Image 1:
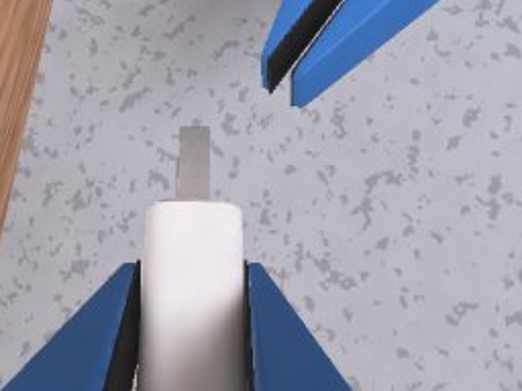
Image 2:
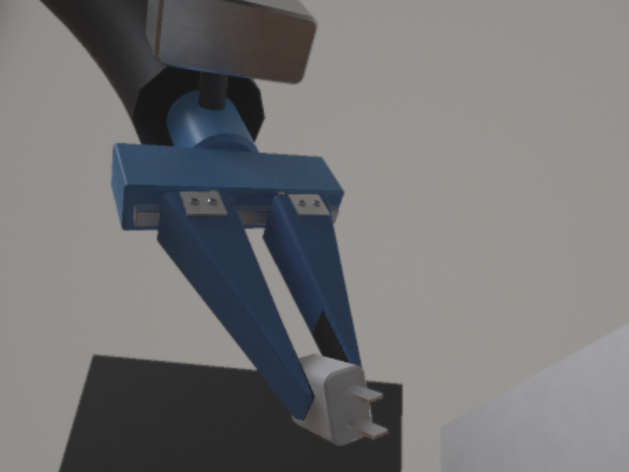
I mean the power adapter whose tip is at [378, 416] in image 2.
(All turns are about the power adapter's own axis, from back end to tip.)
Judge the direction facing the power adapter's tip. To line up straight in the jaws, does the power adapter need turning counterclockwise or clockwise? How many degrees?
clockwise, 6°
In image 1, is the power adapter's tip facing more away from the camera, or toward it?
away
